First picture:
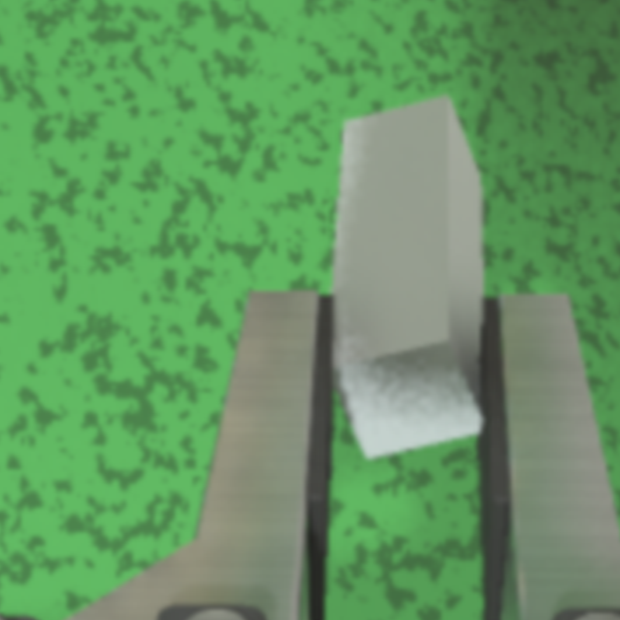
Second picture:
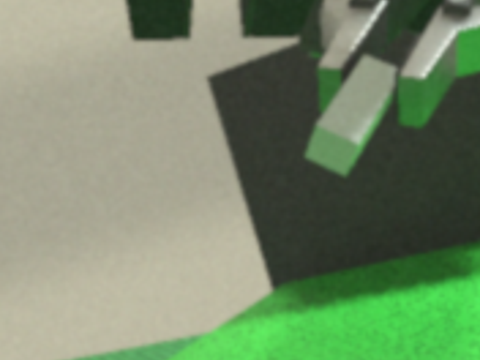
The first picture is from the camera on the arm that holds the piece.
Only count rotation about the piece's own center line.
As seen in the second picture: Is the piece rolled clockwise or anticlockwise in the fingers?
clockwise
